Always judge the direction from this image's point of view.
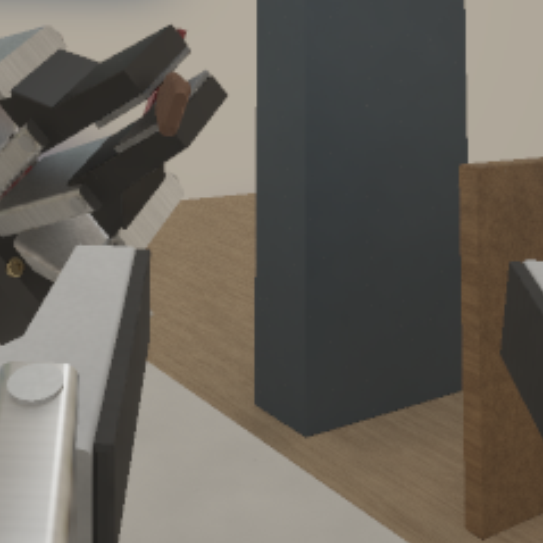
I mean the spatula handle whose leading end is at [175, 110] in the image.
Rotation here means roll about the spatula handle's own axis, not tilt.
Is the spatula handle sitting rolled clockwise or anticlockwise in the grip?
anticlockwise
